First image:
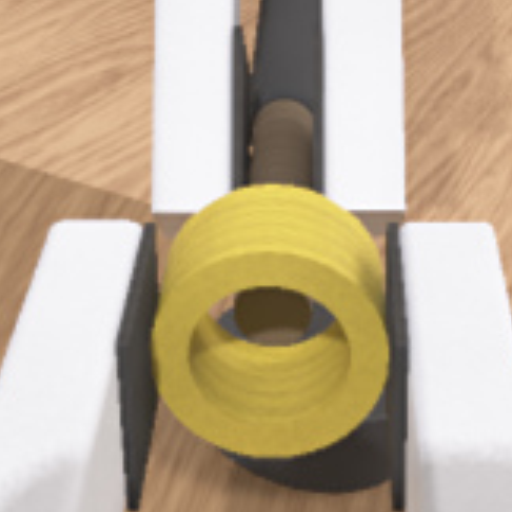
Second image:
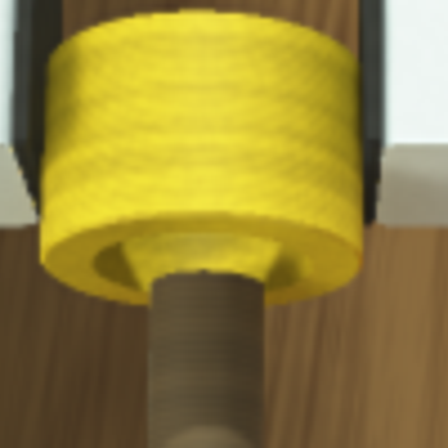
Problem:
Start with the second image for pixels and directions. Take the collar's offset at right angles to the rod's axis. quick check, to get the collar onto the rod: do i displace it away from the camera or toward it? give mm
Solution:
away from the camera, 3.5 mm
